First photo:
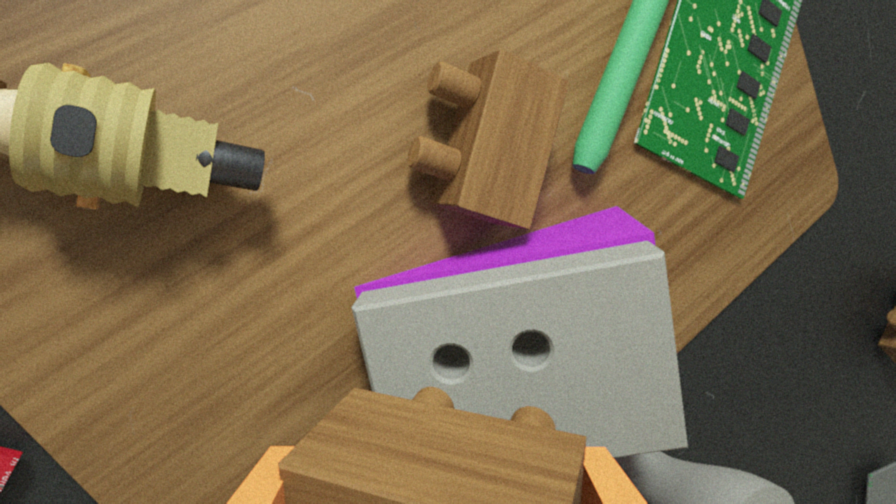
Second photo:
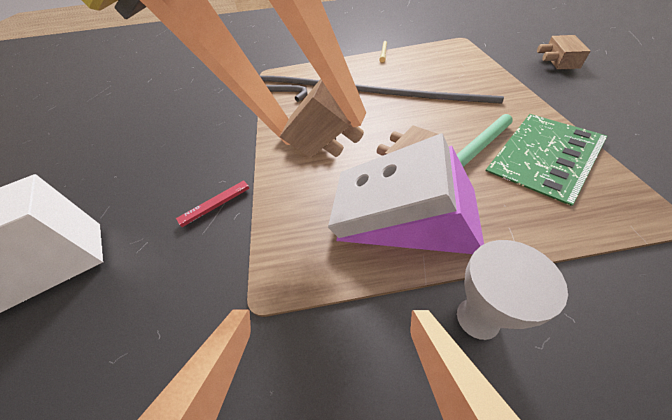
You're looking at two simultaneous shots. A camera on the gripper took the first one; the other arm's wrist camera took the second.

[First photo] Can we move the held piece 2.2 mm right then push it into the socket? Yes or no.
No. Tilt the held piece's tail end 18 degrees right and 3 degrees toward the camera, pivoting on its leading end. Turn it 12 degrees counterclockwise, as seen from its tail end. Then make that move, and push it straight in.
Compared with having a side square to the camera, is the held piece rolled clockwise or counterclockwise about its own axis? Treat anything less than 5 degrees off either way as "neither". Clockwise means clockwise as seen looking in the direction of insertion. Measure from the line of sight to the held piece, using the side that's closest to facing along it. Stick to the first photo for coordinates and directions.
Counterclockwise
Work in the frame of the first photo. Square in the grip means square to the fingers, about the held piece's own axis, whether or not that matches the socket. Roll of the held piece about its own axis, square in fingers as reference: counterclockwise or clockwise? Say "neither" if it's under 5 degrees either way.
neither
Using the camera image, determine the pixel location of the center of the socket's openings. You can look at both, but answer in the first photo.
(491, 357)
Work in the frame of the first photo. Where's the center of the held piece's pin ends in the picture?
(483, 414)
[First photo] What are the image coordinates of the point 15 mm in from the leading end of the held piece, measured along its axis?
(456, 462)
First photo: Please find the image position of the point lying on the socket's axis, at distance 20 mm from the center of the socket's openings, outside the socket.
(493, 397)
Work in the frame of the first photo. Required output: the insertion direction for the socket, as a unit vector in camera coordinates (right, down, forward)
[0.05, -0.22, 0.97]
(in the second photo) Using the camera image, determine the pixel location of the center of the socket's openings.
(374, 175)
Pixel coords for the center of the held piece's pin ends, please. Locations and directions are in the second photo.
(349, 144)
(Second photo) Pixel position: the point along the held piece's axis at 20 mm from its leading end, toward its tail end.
(321, 124)
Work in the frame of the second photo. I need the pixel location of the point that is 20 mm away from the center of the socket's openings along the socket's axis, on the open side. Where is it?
(358, 153)
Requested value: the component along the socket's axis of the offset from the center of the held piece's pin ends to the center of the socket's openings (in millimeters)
27.6
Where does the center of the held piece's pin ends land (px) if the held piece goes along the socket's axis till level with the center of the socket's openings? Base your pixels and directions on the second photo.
(372, 175)
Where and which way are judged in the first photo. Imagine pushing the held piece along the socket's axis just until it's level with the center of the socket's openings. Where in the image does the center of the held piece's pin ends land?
(482, 355)
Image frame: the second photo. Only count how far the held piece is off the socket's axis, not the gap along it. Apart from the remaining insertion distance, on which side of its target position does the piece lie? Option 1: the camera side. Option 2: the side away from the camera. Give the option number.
2
